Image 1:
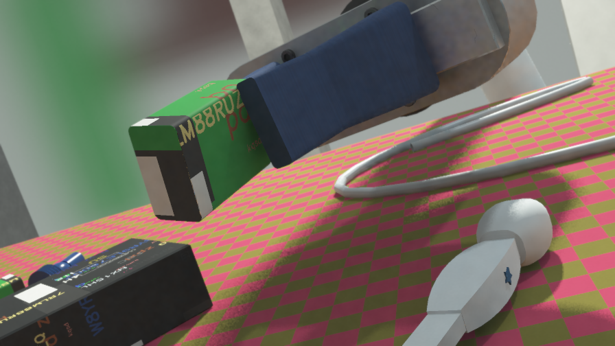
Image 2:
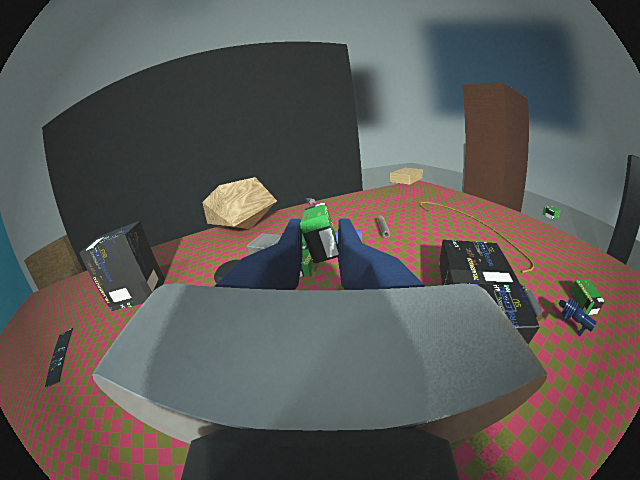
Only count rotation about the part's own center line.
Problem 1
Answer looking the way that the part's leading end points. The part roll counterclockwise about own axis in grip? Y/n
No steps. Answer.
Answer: yes
